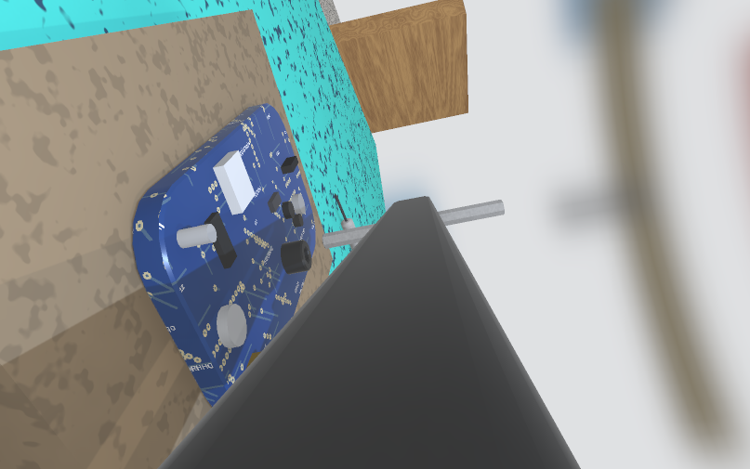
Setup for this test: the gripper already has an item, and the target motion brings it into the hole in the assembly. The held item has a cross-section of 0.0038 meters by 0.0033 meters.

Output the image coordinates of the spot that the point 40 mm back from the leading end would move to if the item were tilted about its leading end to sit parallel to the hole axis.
(482, 211)
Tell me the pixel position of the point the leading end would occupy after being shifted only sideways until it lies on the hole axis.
(331, 250)
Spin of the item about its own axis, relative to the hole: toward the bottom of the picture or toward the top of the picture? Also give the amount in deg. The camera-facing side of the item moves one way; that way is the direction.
Hard to tell from this view: somewhere between 28° up and 3° down. I'd look again from closer, or from another side.
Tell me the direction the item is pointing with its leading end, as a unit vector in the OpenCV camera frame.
[-0.98, 0.19, 0.07]
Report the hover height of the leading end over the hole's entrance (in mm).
7 mm
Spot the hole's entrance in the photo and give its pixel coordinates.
(307, 254)
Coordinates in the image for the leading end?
(323, 241)
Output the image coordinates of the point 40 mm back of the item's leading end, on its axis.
(481, 210)
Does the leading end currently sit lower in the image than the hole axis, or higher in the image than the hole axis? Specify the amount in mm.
higher, 3 mm
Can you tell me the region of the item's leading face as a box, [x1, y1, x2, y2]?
[321, 234, 325, 248]
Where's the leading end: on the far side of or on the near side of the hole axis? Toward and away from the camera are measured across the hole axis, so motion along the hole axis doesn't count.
near side
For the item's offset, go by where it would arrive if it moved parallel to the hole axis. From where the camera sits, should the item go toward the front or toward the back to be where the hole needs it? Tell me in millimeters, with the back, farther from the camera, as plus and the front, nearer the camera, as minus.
+6 mm
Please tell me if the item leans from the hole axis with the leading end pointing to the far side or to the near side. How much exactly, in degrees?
near side, 1°
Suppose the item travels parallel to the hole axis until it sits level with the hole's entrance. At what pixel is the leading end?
(298, 246)
